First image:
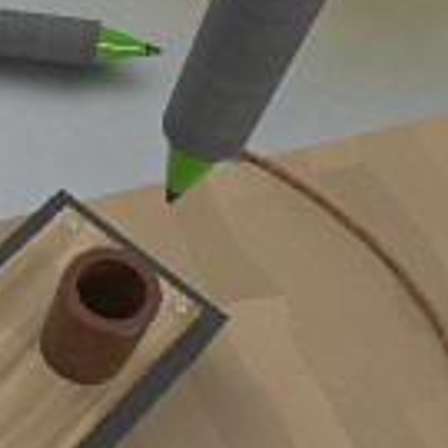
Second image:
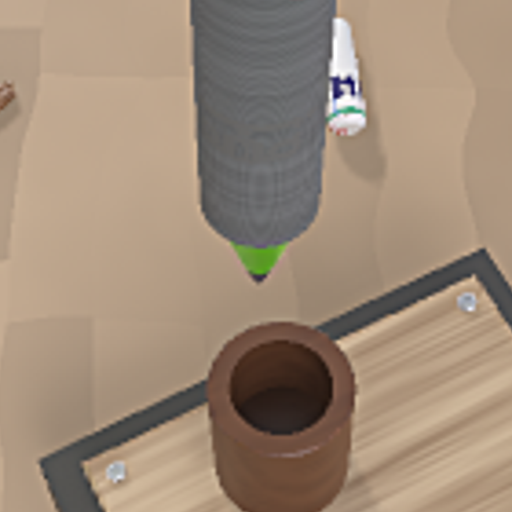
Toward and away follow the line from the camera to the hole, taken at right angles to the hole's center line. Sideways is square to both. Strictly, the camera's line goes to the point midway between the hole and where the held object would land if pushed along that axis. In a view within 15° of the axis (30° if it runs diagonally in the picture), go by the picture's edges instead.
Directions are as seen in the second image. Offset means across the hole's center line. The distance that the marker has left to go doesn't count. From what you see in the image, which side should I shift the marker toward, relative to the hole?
The right
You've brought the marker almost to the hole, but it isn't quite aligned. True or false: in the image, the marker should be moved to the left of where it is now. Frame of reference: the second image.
False
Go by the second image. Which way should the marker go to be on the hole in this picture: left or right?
right
